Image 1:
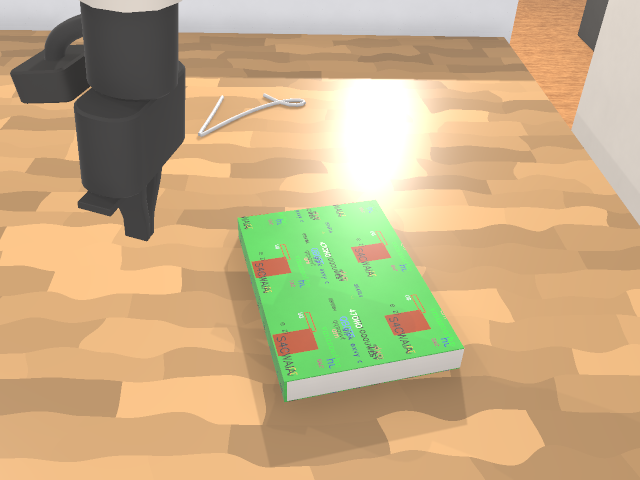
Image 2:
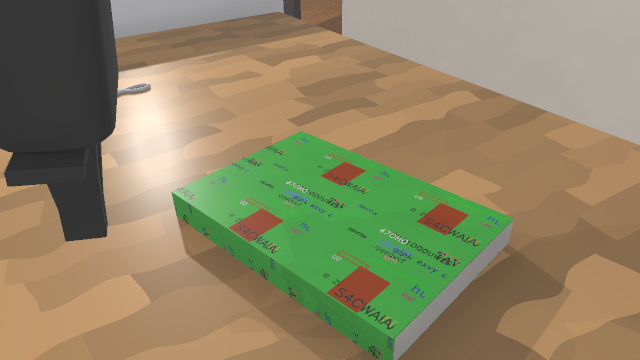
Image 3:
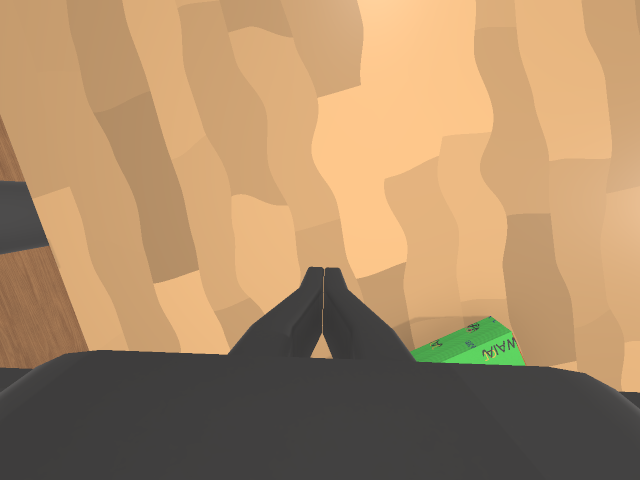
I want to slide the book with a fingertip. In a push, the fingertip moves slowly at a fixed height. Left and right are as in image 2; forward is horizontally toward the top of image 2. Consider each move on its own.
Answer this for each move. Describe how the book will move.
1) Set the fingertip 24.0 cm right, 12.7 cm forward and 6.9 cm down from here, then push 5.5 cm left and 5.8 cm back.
It slides, and turns clockwise by about 25° (seen from above).
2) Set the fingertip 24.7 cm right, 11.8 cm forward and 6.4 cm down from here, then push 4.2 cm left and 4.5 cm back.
It slides, and turns clockwise by about 20° (seen from above).
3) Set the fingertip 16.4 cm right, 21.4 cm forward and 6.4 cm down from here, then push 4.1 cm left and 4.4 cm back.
It slides, and turns counterclockwise by about 15° (seen from above).
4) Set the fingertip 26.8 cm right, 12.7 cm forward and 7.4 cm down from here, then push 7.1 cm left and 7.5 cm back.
It slides, and turns clockwise by about 25° (seen from above).
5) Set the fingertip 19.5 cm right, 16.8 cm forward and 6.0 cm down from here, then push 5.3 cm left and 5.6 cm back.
It slides along with almost no turn.
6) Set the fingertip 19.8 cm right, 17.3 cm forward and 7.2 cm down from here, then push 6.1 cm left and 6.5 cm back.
It slides along with almost no turn.
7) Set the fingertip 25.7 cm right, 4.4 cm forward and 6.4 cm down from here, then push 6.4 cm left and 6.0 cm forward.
It slides, and turns counterclockwise by about 15° (seen from above).
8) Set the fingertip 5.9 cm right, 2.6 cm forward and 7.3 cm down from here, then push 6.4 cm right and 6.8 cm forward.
It slides along with almost no turn.
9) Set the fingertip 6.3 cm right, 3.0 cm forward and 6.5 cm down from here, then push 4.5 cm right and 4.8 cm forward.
It slides along with almost no turn.
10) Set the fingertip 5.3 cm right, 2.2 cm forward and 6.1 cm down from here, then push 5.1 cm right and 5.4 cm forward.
It slides along with almost no turn.
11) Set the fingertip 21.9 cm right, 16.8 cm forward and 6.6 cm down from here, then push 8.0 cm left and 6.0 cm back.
It slides along with almost no turn.
